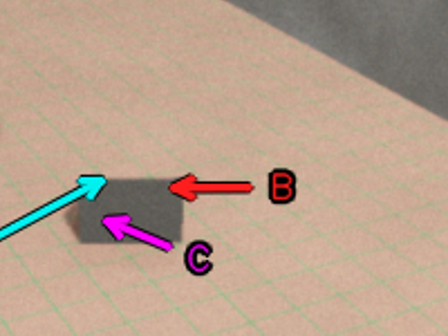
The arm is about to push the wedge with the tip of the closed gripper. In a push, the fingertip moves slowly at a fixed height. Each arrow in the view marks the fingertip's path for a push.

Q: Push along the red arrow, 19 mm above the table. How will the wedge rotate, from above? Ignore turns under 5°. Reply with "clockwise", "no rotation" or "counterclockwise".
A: clockwise
